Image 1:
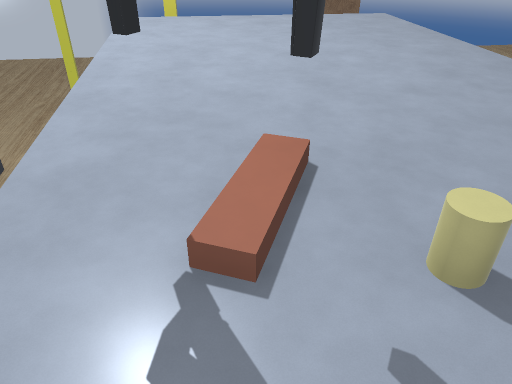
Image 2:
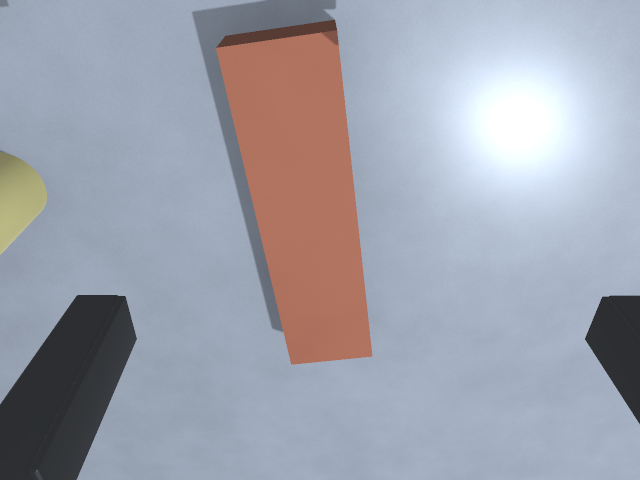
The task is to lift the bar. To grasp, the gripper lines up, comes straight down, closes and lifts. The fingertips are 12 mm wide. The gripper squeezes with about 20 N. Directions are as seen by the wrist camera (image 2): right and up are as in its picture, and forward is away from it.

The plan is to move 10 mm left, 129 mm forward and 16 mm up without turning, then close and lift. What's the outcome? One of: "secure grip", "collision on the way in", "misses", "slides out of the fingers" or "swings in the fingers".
secure grip

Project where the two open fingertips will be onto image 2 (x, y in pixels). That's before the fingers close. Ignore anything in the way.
(215, 239) and (417, 240)
